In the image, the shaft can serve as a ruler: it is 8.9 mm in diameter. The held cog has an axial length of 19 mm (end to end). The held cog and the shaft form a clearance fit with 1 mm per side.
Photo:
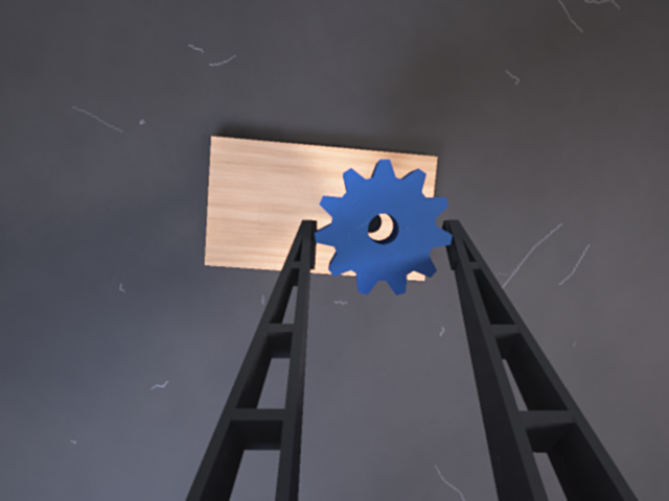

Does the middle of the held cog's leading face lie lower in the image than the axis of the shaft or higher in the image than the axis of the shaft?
lower
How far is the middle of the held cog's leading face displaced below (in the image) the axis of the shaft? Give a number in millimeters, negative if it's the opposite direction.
1.4
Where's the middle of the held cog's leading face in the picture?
(378, 226)
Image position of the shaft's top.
(371, 222)
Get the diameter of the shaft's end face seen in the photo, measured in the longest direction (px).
22
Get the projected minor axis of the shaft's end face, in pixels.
22
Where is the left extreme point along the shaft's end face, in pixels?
(360, 222)
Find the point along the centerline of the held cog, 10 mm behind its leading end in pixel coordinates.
(381, 227)
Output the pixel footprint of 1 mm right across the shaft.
2.5
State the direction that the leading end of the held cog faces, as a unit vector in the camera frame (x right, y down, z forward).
[0.01, -0.12, 0.99]
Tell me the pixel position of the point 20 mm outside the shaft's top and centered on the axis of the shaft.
(379, 224)
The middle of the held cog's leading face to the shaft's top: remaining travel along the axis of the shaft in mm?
Hard to tell when looking along the axis: probably 0 to 9 mm. A side view would settle it.
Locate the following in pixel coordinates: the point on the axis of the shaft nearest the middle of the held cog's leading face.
(372, 222)
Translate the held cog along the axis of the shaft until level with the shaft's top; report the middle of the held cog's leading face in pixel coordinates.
(377, 225)
